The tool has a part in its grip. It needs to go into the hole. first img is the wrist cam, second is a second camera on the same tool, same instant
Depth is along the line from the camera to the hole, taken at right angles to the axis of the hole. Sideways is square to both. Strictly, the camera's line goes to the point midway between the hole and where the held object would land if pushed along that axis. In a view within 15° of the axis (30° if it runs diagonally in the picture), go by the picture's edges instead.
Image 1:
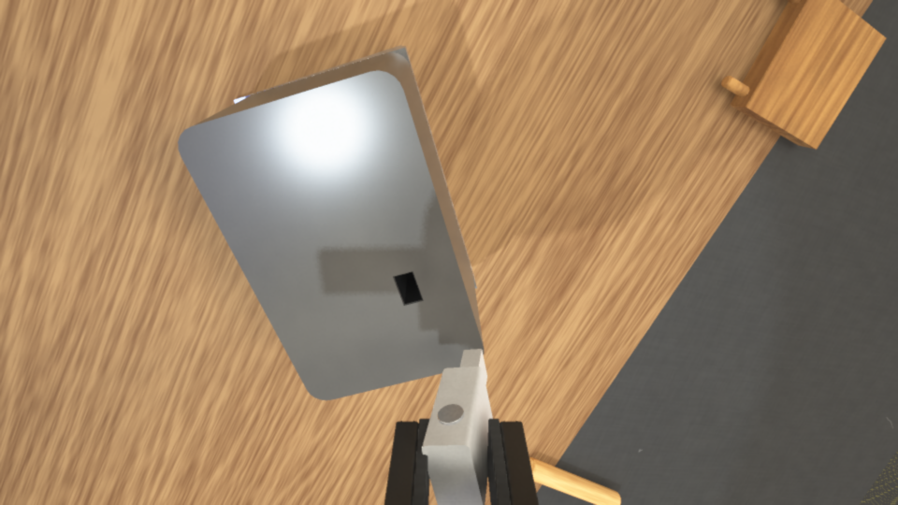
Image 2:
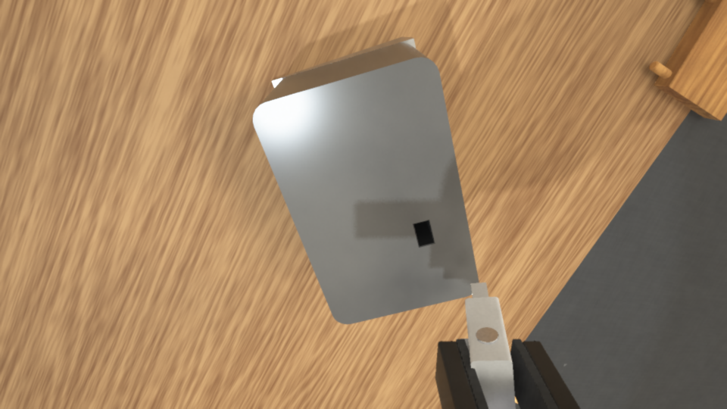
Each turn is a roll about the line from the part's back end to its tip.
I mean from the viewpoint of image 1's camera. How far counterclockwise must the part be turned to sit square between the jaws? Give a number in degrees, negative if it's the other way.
-11
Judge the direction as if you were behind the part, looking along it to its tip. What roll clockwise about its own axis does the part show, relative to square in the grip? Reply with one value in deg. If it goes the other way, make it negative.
-11
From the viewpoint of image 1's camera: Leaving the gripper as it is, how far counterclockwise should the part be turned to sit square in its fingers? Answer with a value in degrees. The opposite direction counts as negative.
-11
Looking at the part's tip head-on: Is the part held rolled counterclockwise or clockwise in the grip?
clockwise
